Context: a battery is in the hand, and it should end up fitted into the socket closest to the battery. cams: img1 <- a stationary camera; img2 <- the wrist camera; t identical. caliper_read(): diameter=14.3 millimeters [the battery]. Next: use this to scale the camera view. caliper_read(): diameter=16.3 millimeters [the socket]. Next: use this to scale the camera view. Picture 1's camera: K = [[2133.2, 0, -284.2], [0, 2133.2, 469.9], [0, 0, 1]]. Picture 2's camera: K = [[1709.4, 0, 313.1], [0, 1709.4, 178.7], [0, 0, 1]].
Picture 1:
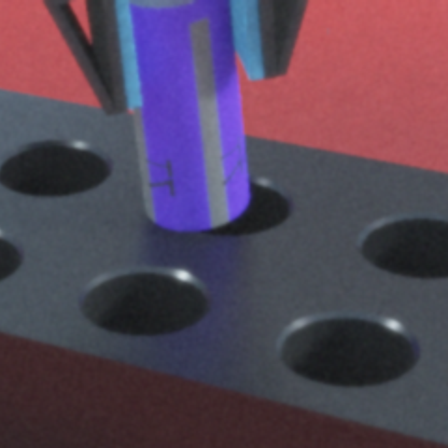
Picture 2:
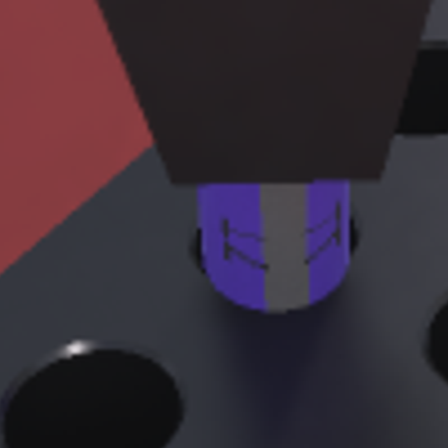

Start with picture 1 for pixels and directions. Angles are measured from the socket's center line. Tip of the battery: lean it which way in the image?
Left

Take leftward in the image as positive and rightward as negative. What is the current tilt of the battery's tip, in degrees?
-6.2°

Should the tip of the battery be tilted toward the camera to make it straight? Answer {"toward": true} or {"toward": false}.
{"toward": true}

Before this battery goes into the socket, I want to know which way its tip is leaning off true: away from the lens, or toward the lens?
Away from the lens

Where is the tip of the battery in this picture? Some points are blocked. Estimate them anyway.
x=197, y=203

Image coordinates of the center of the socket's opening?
x=230, y=204

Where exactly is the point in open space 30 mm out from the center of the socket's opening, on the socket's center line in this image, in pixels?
x=237, y=7

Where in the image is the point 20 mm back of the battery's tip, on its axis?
x=183, y=81

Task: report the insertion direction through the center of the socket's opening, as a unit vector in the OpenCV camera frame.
[0.11, 0.80, 0.59]

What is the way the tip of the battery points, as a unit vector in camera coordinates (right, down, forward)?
[0.24, 0.74, 0.63]

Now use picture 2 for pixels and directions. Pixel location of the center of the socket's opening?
x=274, y=232

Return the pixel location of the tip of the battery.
x=276, y=256

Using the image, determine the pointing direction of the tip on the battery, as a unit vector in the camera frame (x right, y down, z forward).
[0.01, 0.68, 0.73]

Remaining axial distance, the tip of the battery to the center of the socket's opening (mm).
1.1 mm

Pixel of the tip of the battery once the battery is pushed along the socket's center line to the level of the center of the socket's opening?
x=277, y=264

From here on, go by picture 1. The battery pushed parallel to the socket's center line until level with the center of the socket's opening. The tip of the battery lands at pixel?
x=197, y=209
